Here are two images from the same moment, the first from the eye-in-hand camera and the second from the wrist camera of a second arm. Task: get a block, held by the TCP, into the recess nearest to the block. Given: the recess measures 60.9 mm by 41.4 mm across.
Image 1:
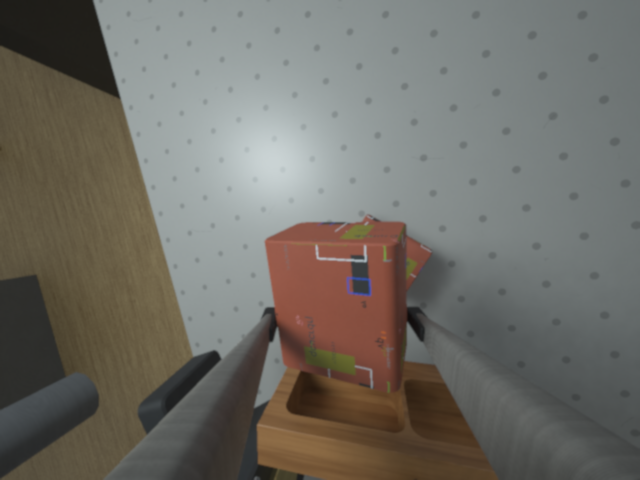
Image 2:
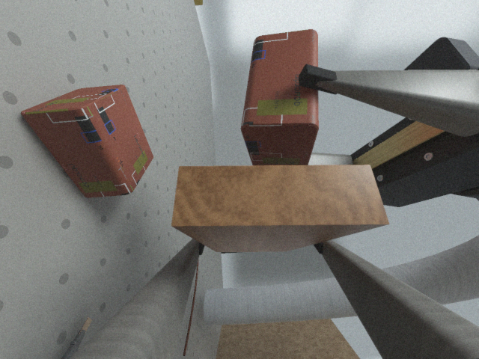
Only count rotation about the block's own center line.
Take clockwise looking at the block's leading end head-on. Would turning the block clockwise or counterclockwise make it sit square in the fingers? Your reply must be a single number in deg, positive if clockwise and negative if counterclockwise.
24
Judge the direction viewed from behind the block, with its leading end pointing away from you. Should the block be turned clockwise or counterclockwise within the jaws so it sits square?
counterclockwise
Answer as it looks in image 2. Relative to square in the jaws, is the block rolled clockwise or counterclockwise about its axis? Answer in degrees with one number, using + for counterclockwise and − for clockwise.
24
